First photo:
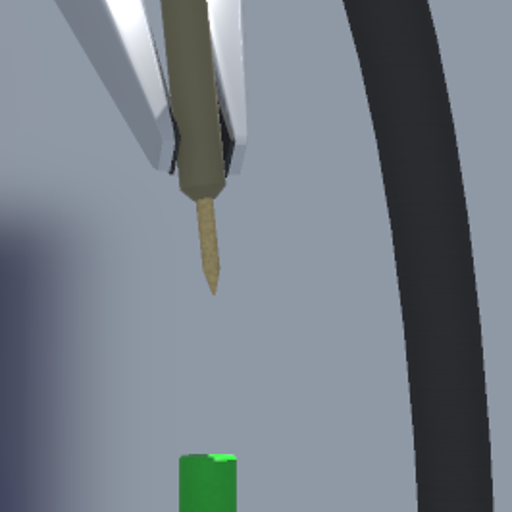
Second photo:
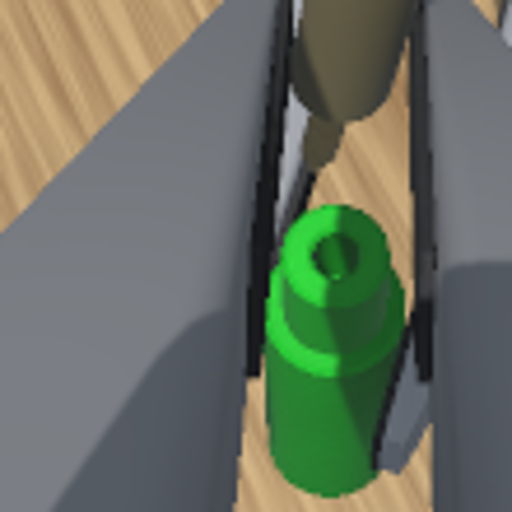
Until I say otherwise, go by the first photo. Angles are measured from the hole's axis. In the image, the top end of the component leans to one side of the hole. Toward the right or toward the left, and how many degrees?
Toward the left, 6°
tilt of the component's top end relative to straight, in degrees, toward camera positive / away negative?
+2°
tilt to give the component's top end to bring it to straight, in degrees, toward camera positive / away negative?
-2°
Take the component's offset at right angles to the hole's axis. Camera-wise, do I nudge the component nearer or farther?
nearer
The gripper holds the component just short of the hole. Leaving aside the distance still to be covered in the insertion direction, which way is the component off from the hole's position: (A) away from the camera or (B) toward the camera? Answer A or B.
A
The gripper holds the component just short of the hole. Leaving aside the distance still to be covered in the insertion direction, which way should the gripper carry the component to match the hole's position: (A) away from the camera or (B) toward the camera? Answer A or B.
B
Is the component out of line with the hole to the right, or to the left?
right
